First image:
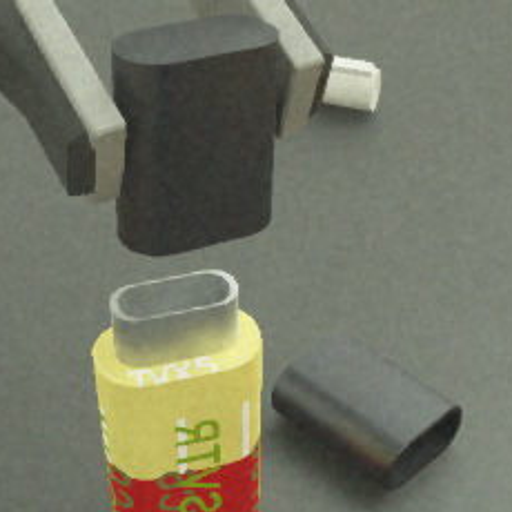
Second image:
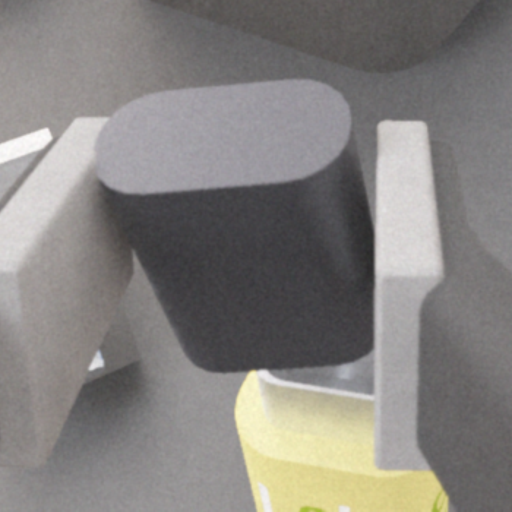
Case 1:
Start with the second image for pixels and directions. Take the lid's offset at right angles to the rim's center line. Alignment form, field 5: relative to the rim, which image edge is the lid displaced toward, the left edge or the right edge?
Left edge

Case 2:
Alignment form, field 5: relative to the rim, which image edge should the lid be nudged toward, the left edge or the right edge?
Right edge

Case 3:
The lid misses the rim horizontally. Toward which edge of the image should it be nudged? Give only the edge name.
right

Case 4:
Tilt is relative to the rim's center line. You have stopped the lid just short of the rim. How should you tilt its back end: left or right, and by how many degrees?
Right, 5°

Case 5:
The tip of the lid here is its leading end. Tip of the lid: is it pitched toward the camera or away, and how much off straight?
Away, 4°

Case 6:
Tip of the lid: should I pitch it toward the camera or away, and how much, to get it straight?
Toward, 4°

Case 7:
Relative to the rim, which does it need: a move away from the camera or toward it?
away

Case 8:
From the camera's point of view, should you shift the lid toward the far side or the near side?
The far side

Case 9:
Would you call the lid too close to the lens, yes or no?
Yes

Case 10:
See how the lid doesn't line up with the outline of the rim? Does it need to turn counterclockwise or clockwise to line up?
clockwise

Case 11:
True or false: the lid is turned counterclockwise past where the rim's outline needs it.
True
